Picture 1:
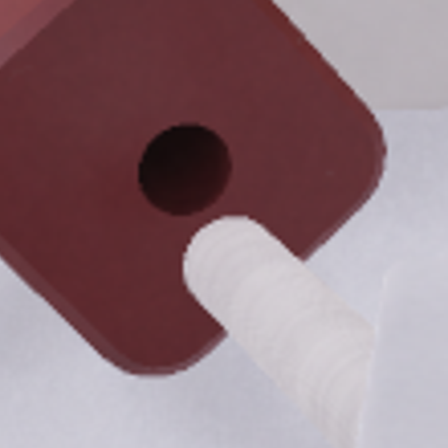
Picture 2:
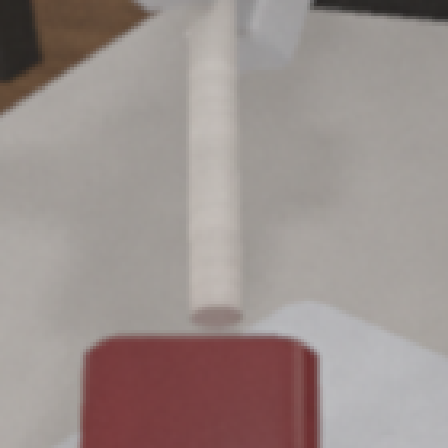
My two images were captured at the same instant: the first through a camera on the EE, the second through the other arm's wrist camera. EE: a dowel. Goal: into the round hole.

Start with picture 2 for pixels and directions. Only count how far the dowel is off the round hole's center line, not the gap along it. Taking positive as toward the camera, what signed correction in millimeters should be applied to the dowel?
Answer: +3.0 mm
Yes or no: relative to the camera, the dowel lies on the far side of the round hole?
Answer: Yes
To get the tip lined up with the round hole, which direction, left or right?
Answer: left
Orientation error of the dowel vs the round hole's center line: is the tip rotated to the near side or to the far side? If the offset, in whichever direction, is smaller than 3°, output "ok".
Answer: ok
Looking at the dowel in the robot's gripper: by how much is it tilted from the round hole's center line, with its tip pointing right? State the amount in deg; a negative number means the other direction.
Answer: 1
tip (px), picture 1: [230, 263]
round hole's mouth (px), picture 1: [185, 170]
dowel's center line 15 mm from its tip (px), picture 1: [290, 322]
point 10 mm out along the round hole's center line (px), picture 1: [219, 204]
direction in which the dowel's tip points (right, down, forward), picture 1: [-0.42, -0.21, 0.88]
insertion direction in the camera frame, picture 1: [-0.41, -0.23, 0.88]
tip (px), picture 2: [216, 317]
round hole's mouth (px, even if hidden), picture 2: [198, 391]
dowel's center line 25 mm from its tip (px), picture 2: [213, 162]
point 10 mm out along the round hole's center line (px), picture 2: [198, 324]
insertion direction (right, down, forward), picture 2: [-0.02, 0.94, -0.33]
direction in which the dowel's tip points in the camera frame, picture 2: [0.00, 0.95, -0.32]
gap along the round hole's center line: 12.7 mm
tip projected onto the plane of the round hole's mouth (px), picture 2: [215, 401]
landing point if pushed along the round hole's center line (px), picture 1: [187, 216]
